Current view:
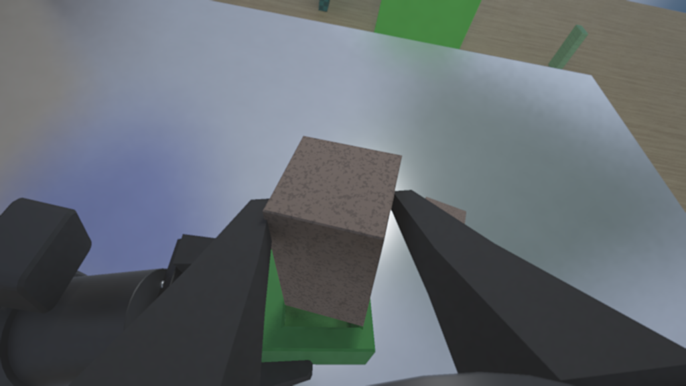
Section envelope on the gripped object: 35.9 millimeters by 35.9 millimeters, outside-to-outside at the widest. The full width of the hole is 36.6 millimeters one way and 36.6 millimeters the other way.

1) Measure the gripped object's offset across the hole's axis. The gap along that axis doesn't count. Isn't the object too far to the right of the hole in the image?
Yes

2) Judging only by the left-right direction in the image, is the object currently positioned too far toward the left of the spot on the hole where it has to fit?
No

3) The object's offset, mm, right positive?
4.1 mm

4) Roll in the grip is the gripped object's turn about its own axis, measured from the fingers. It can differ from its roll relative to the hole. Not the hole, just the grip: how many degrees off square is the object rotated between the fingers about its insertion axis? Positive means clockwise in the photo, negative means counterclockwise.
21°

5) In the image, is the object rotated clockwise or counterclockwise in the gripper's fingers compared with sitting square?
clockwise

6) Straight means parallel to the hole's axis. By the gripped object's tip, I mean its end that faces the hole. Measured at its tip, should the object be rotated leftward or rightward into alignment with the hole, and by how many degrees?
Leftward, 7°

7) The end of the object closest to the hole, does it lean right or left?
It leans right.

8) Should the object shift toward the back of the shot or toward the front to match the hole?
Toward the back

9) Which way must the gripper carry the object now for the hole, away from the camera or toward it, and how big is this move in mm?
Away from the camera, 1.4 mm.

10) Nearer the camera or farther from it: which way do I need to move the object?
Farther from it.

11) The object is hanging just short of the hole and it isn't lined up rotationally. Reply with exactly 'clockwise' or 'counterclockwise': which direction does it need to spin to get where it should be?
counterclockwise

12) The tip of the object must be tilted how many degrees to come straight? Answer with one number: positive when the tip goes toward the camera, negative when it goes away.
+2°

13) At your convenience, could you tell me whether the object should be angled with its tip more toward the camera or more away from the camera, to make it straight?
Toward

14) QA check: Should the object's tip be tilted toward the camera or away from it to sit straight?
The tip should be tilted 2° toward the camera.
